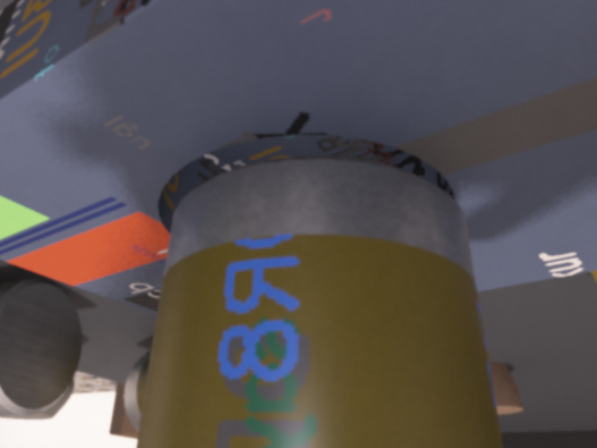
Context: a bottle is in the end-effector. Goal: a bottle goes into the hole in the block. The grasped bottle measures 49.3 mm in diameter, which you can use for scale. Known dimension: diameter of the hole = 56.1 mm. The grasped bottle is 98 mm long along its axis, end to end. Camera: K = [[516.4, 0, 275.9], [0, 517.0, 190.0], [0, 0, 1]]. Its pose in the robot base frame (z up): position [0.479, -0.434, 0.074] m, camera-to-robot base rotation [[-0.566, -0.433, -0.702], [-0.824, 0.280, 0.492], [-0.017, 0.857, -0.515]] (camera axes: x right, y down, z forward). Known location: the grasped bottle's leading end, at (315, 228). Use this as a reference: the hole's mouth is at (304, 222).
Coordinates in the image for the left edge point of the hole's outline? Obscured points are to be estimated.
(162, 224)
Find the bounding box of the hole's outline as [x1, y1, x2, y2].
[159, 135, 454, 276]
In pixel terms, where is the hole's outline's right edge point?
(451, 220)
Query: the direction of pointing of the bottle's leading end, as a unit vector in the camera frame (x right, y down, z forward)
[0.04, -0.86, 0.51]
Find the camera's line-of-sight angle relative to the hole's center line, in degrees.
63
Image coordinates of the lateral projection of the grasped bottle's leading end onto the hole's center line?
(304, 248)
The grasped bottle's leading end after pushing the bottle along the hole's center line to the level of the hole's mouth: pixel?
(315, 201)
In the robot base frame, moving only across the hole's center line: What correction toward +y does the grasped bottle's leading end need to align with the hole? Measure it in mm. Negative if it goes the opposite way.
+6
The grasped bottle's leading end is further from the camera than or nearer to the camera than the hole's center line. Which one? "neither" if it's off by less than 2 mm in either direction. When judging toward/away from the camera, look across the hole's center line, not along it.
nearer
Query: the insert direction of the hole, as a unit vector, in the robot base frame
[0.00, 0.00, -1.00]
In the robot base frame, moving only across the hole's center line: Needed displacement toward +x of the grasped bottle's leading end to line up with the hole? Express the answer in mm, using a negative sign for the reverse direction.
-6
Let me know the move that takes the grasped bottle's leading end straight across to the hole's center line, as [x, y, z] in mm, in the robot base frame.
[-5.9, 5.9, 0.0]
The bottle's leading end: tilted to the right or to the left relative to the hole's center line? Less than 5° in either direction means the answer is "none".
none
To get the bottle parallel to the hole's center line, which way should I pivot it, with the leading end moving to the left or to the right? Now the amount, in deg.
1° left
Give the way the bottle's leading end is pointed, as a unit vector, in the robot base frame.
[-0.01, -0.02, -1.00]
